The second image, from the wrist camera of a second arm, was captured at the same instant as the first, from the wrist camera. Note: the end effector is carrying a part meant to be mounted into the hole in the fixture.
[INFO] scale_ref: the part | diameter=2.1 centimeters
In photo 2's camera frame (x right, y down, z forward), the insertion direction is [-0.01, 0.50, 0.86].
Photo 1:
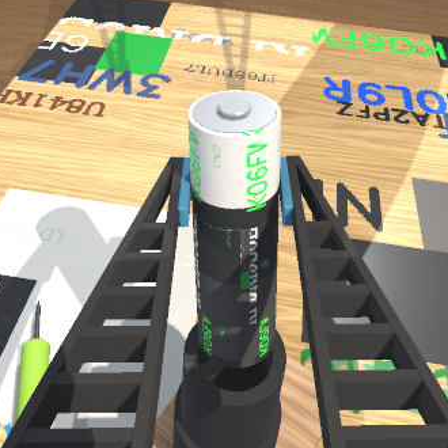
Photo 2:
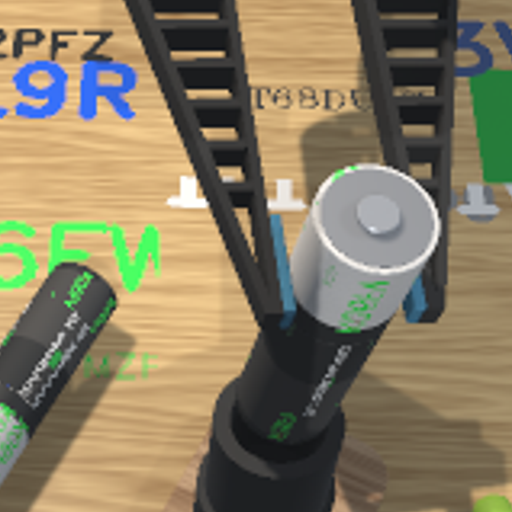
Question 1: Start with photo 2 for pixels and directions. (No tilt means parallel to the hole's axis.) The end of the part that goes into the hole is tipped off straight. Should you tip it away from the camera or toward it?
toward
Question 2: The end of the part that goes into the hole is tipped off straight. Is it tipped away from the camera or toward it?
away
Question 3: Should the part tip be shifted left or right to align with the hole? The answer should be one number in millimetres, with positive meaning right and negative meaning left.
-0.2
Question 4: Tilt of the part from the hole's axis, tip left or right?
Left
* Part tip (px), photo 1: (236, 335)
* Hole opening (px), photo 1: (235, 353)
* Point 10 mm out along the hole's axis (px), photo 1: (237, 332)
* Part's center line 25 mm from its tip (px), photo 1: (236, 264)
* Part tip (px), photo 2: (284, 399)
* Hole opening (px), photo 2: (279, 421)
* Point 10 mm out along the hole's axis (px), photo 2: (284, 396)
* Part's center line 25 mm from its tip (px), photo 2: (312, 345)
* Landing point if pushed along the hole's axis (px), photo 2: (279, 421)
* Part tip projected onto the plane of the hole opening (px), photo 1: (234, 353)
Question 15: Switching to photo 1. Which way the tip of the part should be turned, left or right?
It should be turned to the left.
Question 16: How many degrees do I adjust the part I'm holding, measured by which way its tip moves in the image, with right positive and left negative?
-6°
